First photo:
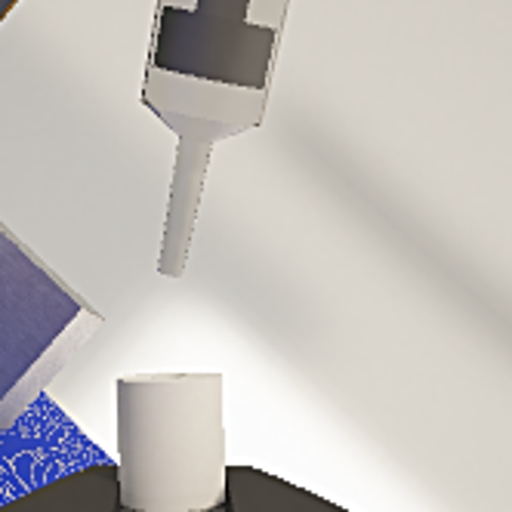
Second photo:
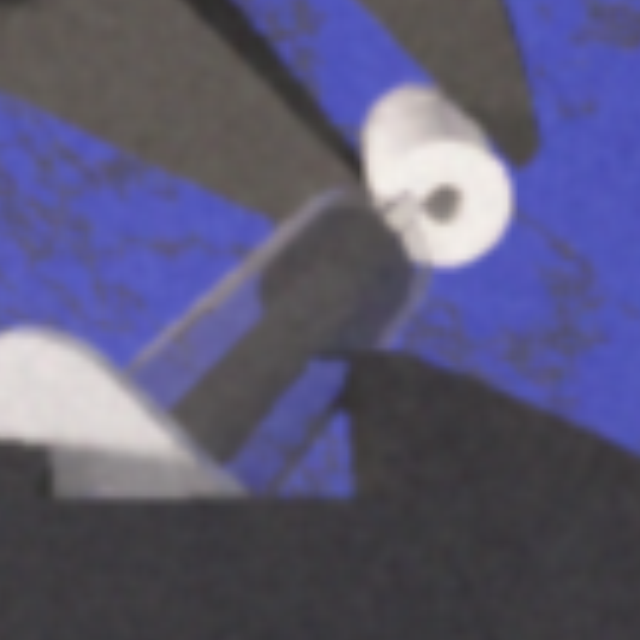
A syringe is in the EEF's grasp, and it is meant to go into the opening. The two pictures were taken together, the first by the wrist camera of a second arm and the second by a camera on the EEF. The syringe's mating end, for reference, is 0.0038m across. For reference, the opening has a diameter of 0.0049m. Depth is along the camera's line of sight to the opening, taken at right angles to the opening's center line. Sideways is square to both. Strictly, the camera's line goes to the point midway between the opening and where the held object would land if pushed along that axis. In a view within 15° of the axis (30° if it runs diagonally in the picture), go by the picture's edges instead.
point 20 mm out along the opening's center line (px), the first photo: [164, 221]
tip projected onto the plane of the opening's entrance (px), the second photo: [395, 162]
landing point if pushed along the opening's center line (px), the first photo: [173, 381]
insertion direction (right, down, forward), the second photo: [0.00, -0.38, 0.92]
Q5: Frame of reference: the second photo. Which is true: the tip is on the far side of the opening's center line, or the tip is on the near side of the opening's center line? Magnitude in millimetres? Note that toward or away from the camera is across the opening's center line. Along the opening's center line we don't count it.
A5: 6.7 mm to the near side
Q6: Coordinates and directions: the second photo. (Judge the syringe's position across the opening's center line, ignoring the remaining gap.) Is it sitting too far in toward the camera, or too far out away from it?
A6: Too far in toward the camera
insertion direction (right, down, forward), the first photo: [0.03, 0.99, 0.13]
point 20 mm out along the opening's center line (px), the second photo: [472, 275]
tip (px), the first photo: [170, 272]
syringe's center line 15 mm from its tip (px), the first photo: [194, 146]
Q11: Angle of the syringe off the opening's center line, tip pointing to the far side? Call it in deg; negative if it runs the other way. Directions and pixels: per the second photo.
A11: 11
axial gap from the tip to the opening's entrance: 13.1 mm
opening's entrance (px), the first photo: [169, 376]
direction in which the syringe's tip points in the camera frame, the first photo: [-0.19, 0.89, 0.41]
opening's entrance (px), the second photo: [444, 204]
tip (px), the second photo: [409, 204]
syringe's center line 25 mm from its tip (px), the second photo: [338, 282]
